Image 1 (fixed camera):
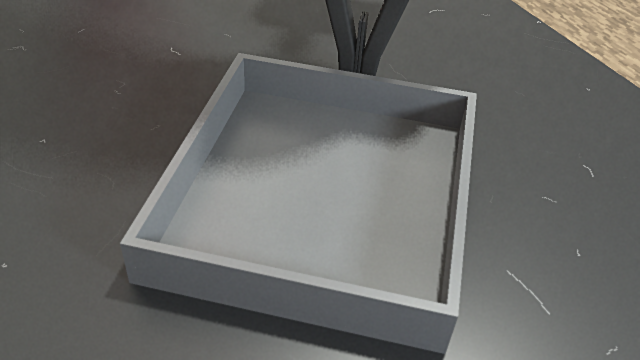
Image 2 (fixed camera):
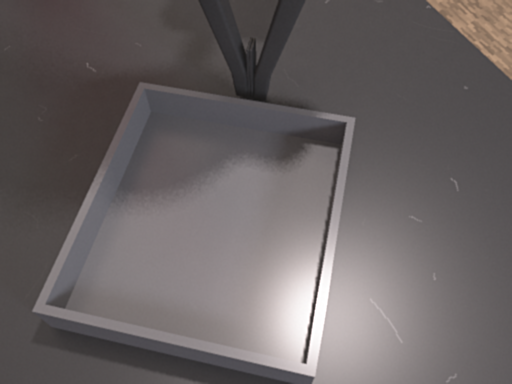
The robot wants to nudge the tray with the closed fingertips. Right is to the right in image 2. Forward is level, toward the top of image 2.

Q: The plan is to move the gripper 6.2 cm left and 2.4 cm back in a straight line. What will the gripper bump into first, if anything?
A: The tray
